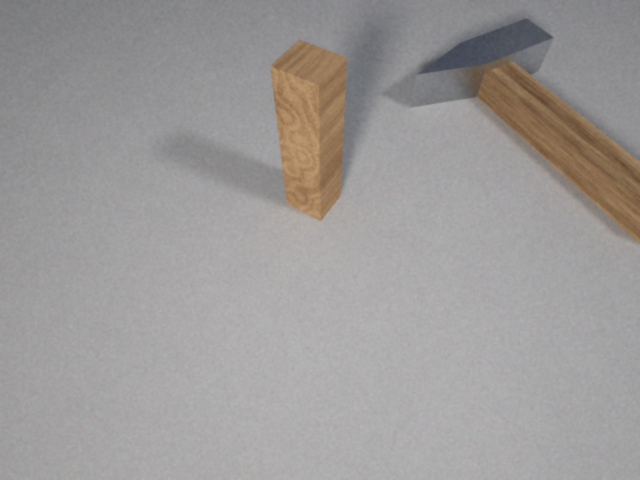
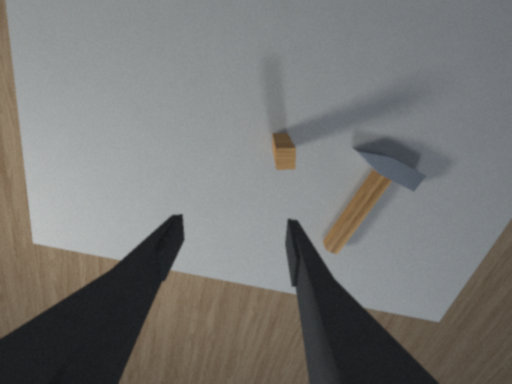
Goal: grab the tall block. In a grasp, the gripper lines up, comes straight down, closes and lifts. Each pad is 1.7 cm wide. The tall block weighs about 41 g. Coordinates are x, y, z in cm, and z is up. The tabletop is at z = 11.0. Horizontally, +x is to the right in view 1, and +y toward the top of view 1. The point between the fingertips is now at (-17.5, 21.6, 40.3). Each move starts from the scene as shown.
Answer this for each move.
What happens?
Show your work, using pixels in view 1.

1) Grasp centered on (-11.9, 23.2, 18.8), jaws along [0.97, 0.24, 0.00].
Open fingertips: (292, 135) and (400, 115)
Their height above the table: 7.8 cm
Way in: clear.
The fingers overlap it by 2.6 cm from their tips.
They only catch its edge, so the first finger pushes it aside.
Answer: A finger catches its edge, and pushes it aside.

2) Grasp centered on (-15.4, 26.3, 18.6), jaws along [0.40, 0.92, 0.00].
Open fingertips: (256, 121) and (302, 58)
Their height above the table: 7.6 cm
Way in: clear.
The fingers overlap it by 2.8 cm from their tips.
They only catch its edge, so the first finger pushes it aside.
Answer: A finger catches its edge, and pushes it aside.
